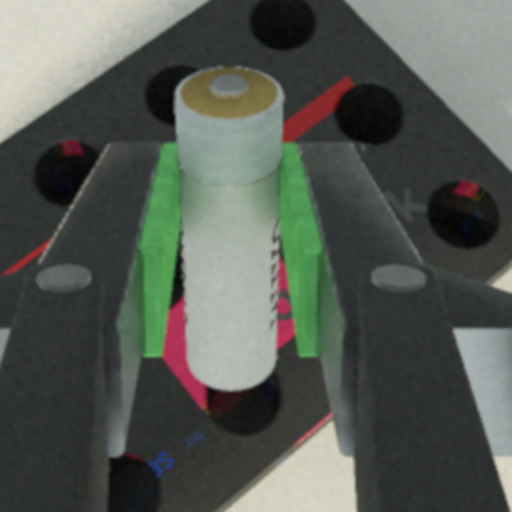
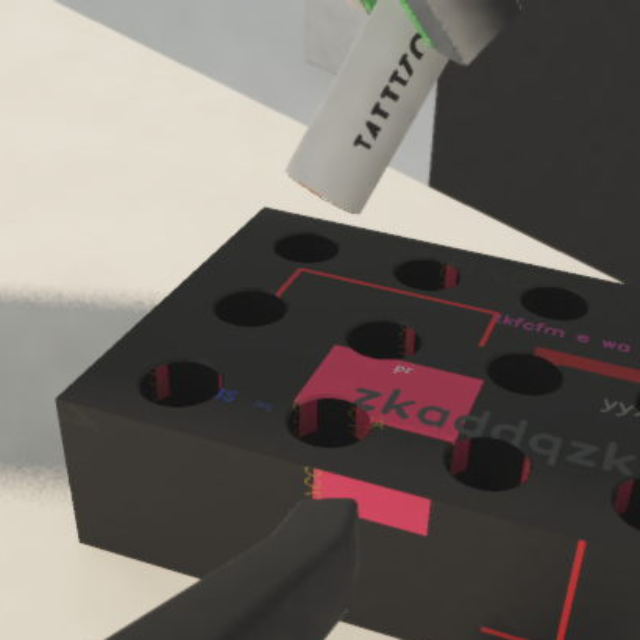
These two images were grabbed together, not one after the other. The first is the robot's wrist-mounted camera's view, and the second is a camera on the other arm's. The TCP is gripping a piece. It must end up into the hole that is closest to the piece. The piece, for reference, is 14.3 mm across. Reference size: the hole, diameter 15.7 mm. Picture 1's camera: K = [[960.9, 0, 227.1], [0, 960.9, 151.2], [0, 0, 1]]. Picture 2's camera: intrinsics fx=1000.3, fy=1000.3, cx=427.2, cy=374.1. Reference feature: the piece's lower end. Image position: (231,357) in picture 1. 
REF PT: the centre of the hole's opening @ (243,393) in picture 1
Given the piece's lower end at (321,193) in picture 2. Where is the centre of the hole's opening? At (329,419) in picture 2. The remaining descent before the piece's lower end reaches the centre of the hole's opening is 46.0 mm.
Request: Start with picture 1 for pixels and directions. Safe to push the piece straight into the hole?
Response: Not yet. Tilt the piece's back end 33° toward the bottom of the picture, pivoting on its tip. Move the piece 2.5 mm to the right and 1.2 mm toward the top of the picture. Then guide it straight in.
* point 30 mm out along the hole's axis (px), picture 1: (245,367)
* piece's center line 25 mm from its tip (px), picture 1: (230,238)
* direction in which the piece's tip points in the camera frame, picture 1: [0.01, 0.82, 0.57]
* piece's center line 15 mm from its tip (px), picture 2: (366,113)
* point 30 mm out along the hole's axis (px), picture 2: (333,283)
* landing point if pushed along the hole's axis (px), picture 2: (317,414)
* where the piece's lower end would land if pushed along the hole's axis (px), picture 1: (231,399)
